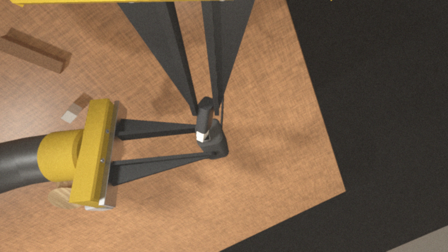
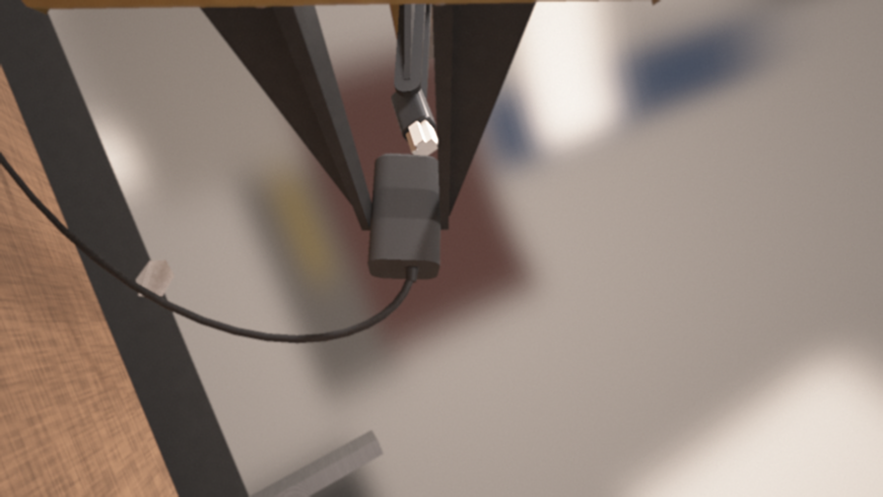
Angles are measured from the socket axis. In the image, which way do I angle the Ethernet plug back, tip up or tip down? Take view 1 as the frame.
Tip up

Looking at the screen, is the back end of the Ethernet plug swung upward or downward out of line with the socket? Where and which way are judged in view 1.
upward

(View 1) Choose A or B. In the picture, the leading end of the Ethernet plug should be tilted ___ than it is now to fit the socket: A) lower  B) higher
B

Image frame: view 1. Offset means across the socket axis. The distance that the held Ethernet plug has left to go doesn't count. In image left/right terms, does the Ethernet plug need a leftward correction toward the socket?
No

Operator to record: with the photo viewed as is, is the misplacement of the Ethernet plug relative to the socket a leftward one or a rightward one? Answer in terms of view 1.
Leftward

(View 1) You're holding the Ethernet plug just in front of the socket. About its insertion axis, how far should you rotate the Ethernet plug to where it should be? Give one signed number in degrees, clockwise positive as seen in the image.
-36°

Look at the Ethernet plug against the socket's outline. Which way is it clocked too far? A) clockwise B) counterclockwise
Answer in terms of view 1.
A

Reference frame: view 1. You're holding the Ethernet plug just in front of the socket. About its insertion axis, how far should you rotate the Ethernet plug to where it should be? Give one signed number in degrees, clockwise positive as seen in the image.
-36°

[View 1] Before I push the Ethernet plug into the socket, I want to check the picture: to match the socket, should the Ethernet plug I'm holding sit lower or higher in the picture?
higher

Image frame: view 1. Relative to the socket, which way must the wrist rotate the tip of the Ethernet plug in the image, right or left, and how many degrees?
Right, 17 degrees

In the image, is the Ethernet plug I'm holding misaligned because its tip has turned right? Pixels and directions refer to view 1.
No

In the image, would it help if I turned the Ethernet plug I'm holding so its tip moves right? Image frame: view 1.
Yes
